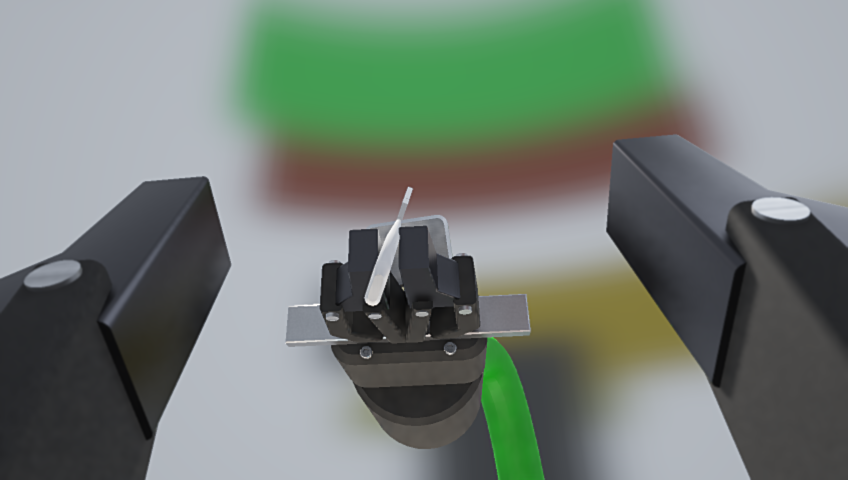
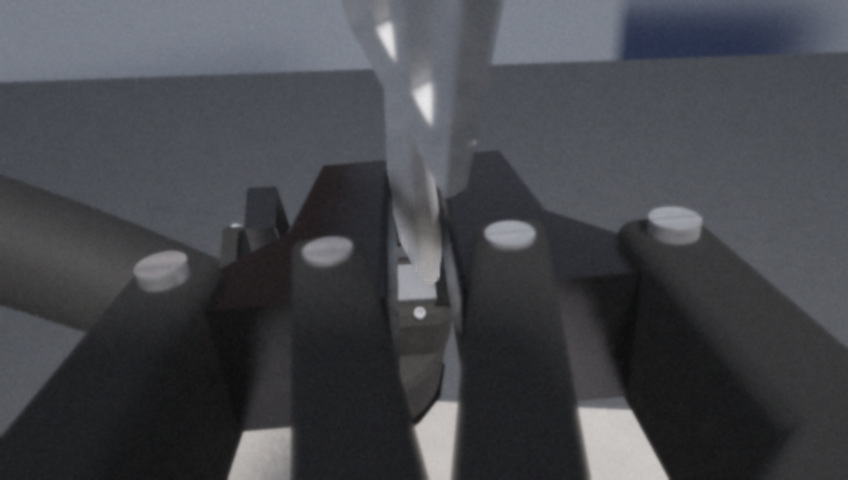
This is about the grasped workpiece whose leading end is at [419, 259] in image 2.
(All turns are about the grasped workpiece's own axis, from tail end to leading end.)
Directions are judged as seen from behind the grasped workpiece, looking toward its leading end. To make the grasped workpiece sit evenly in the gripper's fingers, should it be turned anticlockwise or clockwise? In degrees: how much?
23° clockwise
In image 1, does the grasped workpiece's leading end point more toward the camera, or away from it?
Toward
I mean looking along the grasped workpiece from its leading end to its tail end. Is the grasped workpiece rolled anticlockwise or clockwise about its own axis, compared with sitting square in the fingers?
Clockwise
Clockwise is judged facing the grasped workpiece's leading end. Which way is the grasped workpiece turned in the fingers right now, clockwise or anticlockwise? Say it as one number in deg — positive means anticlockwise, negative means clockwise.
-23
